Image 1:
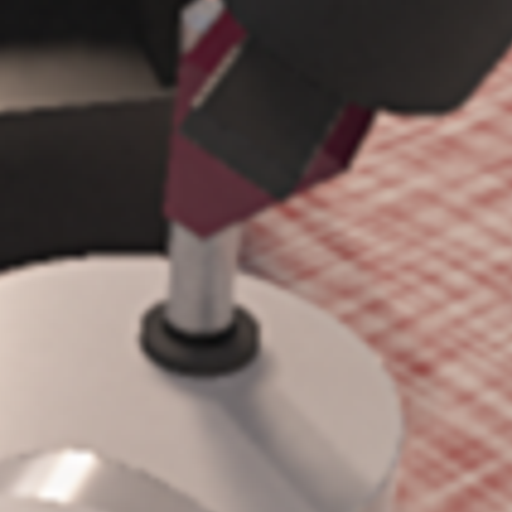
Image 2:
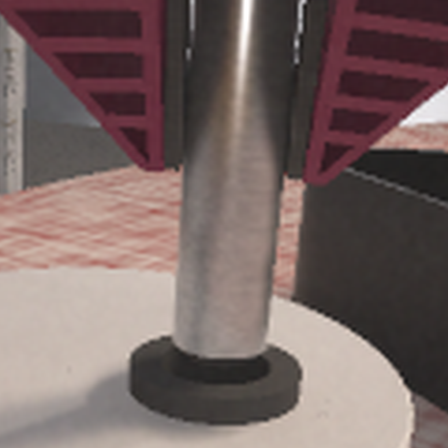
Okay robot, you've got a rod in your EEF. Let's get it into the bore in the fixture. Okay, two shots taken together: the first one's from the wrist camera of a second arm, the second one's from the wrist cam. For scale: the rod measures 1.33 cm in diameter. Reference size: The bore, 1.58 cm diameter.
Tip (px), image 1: (198, 321)
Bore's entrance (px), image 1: (199, 327)
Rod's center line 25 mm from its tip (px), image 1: (206, 215)
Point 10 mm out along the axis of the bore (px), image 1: (202, 286)
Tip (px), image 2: (218, 354)
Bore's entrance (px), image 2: (216, 362)
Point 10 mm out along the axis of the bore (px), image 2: (221, 296)
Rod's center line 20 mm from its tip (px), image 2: (229, 218)
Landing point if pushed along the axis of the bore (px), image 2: (218, 361)
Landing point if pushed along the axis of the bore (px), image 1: (198, 326)
